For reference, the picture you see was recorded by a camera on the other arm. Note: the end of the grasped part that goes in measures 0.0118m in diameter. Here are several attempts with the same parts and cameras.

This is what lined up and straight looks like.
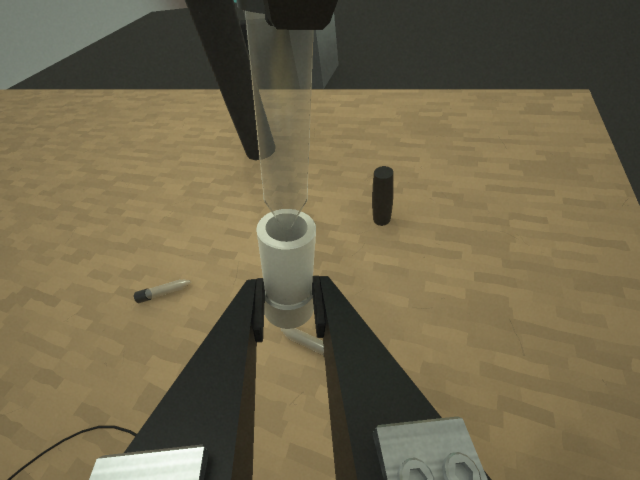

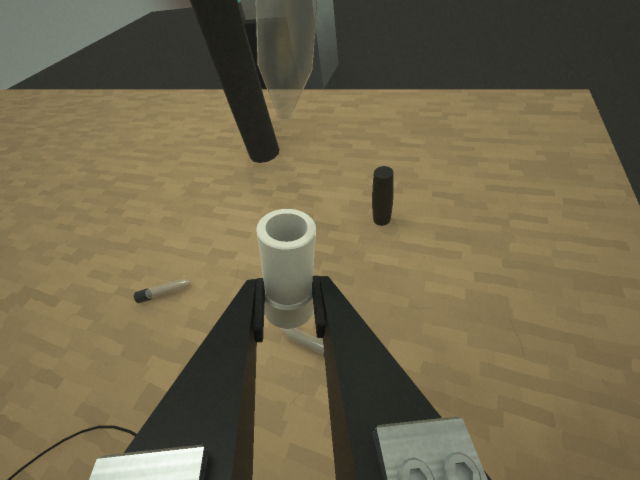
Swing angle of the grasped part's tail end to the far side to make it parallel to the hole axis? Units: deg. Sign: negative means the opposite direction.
-2.7
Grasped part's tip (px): (284, 116)
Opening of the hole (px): (286, 226)
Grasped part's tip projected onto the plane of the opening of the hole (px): (286, 210)
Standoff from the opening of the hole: 29.3 mm

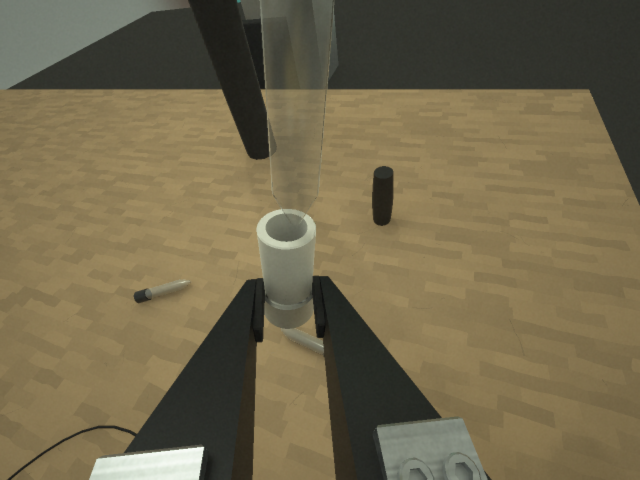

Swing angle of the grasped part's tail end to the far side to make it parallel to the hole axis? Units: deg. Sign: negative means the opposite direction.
0.5
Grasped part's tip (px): (295, 222)
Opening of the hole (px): (286, 226)
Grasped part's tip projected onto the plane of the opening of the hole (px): (295, 233)
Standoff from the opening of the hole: 4.7 mm

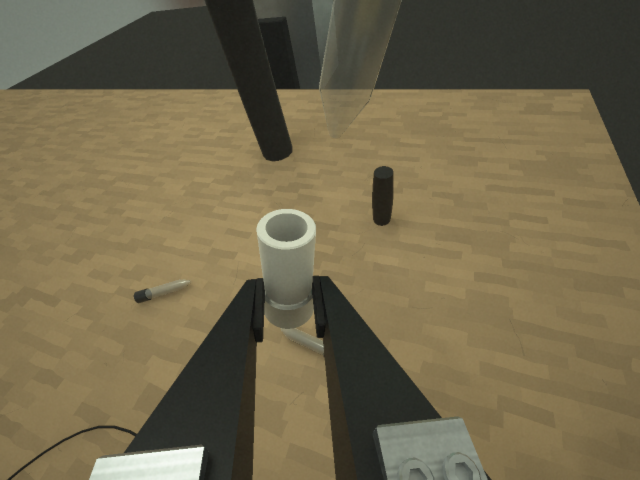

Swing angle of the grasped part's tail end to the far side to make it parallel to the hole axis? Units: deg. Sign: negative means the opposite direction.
6.5
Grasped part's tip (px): (334, 135)
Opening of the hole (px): (286, 226)
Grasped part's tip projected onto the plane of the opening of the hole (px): (326, 213)
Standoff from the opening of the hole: 25.8 mm

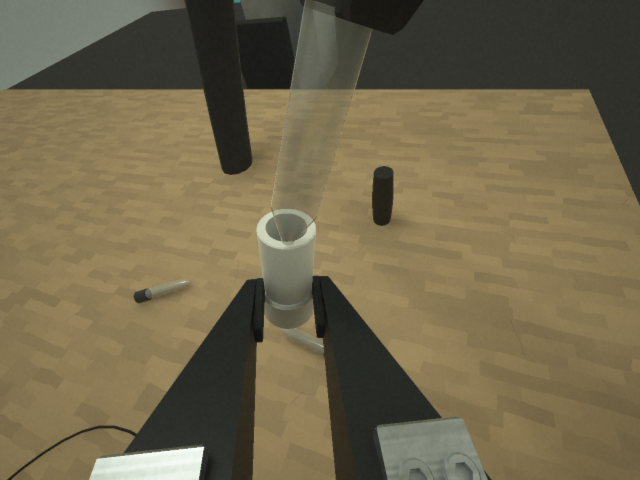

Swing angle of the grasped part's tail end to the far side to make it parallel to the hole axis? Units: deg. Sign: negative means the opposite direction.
-5.1
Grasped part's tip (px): (287, 241)
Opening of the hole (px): (286, 226)
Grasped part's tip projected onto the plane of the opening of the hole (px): (287, 247)
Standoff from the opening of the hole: 2.1 mm

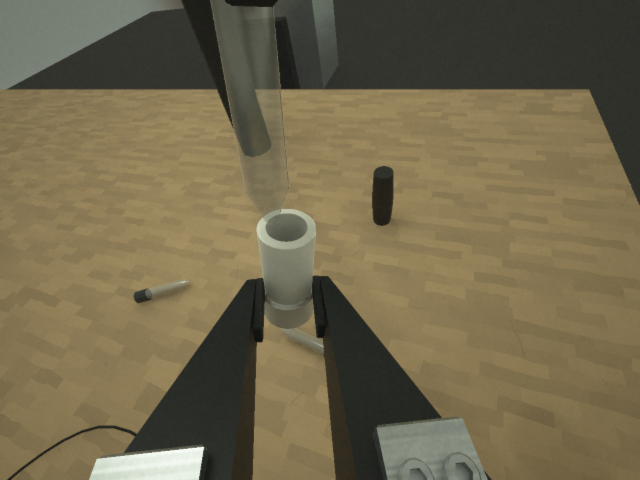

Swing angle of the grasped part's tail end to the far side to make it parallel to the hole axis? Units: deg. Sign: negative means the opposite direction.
-13.6
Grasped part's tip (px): (272, 222)
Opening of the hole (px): (286, 226)
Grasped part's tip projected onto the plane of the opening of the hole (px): (272, 229)
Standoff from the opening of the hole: 2.7 mm
